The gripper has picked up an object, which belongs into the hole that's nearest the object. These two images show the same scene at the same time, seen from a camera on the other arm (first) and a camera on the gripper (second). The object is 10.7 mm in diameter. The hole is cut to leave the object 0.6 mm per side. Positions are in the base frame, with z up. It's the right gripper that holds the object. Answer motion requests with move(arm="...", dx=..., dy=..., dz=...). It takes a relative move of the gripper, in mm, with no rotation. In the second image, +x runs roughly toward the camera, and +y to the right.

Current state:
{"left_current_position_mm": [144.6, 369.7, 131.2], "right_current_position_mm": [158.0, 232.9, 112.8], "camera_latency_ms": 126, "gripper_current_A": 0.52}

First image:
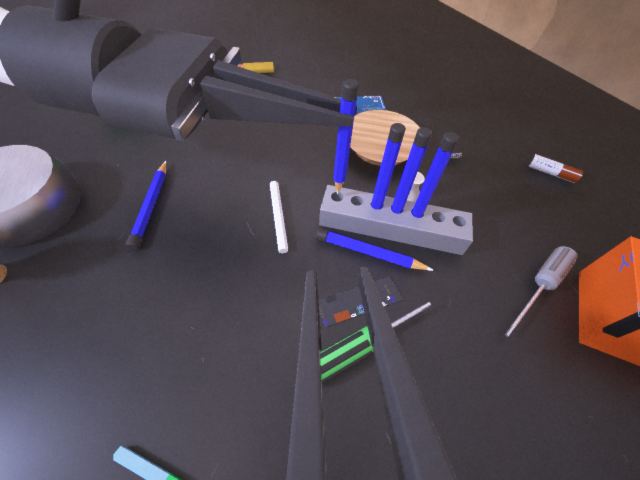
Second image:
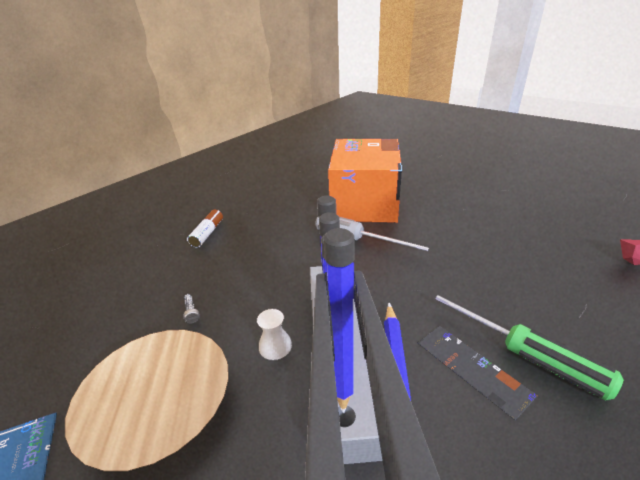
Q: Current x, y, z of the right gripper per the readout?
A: [158.0, 232.9, 112.8]
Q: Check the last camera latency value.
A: 126 ms
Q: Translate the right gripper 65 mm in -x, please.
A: move(arm="right", dx=-65.0, dy=0.0, dz=0.0)
